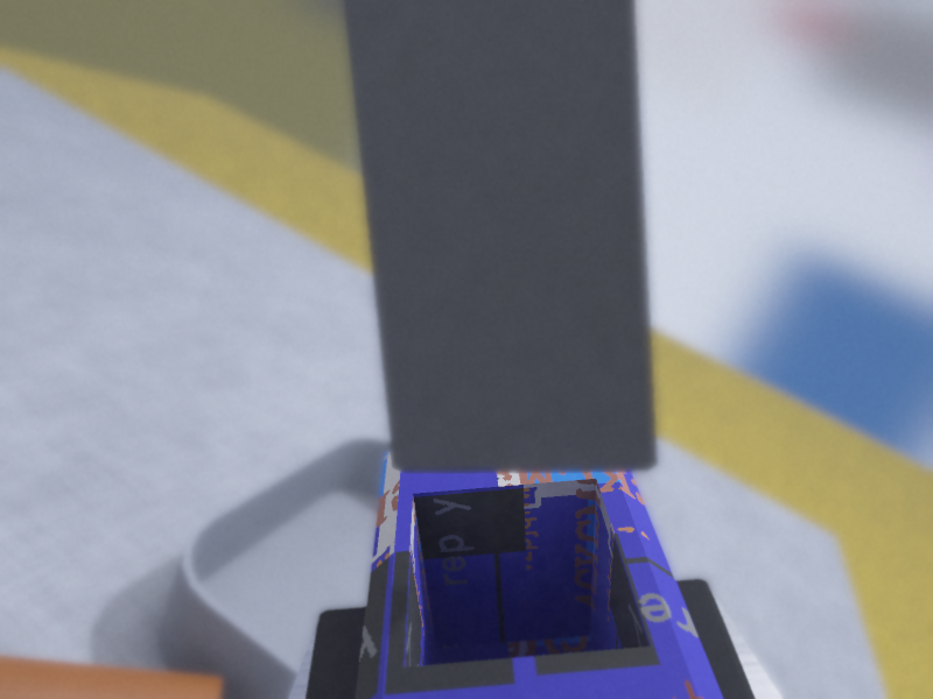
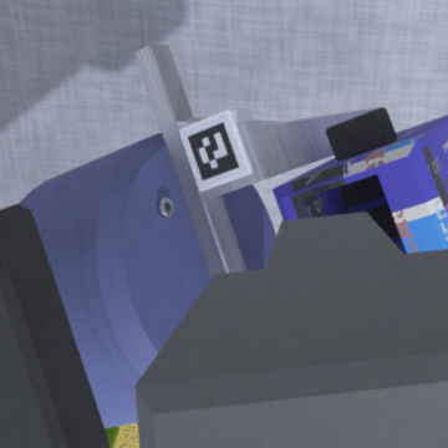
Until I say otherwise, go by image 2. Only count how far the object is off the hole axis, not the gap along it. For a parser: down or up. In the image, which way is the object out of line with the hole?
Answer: down
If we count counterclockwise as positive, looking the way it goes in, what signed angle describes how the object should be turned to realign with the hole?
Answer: 14°
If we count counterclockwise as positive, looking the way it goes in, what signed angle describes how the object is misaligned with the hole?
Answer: -14°
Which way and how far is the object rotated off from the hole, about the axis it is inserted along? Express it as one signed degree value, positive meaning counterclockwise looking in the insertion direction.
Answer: -14°
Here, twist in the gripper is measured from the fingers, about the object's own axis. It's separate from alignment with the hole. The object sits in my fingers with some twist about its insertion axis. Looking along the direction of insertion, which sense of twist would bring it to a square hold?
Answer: Clockwise
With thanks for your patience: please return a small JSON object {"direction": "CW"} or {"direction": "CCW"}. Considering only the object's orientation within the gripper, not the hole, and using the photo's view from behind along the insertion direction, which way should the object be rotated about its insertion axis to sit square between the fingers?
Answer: {"direction": "CW"}
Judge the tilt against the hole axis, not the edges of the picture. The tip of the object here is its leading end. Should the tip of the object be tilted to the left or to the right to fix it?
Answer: The tip should be tilted to the right.
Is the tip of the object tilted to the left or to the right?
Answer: The tip is tilted to the left.
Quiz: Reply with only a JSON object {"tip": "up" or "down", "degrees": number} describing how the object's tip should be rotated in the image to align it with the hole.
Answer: {"tip": "up", "degrees": 8}
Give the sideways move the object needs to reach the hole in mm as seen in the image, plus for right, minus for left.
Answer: +0.6 mm
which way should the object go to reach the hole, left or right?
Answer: right
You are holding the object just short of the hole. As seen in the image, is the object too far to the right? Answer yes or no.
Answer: No
